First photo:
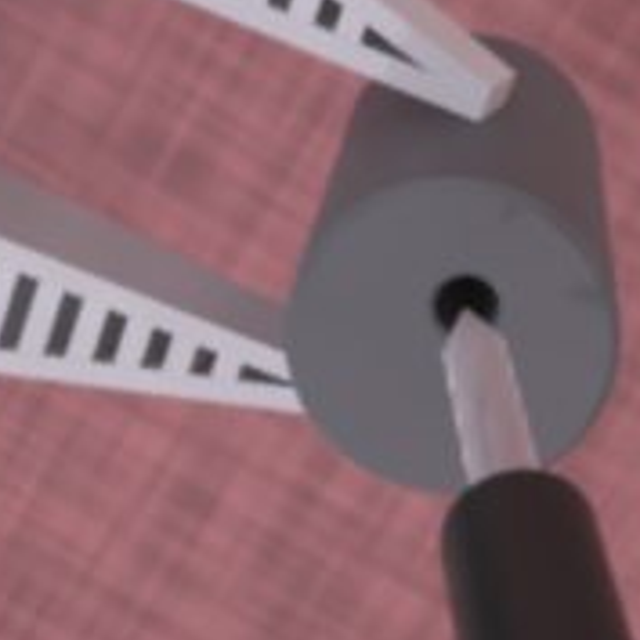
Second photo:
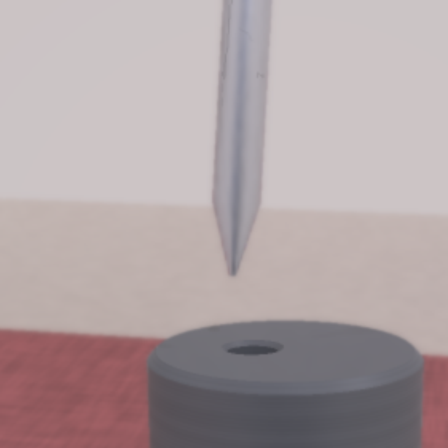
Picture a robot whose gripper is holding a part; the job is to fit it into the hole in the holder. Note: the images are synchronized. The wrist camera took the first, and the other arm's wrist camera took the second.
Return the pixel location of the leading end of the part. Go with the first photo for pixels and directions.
(466, 313)
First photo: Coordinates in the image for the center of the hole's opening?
(466, 308)
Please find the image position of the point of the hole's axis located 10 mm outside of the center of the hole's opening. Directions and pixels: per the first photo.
(463, 345)
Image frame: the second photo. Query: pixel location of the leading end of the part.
(232, 276)
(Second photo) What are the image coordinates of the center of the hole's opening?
(252, 347)
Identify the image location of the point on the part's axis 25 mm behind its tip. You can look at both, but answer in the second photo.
(245, 46)
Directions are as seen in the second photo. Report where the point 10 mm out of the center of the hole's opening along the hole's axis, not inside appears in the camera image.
(251, 258)
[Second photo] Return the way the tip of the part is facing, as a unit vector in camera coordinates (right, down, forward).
[-0.06, 1.00, 0.04]
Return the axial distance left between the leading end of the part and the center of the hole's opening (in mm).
8.1 mm
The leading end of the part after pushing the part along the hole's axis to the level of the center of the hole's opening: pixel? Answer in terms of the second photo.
(233, 348)
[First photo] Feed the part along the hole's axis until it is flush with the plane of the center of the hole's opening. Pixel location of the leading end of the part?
(468, 284)
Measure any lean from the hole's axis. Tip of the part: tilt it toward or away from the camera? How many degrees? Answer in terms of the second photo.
Away, 9°
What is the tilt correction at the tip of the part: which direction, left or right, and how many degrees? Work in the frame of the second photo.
Right, 4°
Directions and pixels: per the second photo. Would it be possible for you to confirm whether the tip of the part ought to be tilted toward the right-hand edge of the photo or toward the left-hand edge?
It ought to be tilted toward the right-hand edge.
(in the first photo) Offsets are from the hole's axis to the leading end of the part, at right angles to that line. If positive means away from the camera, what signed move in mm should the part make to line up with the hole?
+2.2 mm
